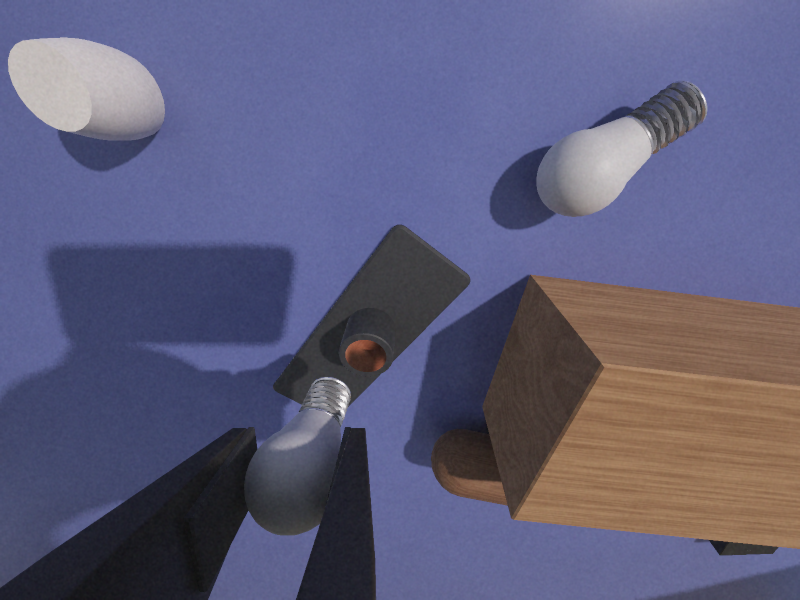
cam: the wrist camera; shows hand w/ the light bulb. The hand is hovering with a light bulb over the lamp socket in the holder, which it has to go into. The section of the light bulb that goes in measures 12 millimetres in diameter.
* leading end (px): (331,391)
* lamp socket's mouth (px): (365,356)
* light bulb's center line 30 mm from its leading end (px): (287,499)
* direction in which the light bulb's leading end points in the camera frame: [0.12, -0.50, 0.86]
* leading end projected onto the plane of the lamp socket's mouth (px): (341,356)
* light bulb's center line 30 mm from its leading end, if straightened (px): (299,500)

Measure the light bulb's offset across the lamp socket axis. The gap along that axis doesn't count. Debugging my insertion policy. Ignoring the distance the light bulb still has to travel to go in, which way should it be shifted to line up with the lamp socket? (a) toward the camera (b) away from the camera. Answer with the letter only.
a

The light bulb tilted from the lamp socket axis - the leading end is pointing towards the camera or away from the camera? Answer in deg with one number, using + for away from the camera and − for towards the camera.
-1
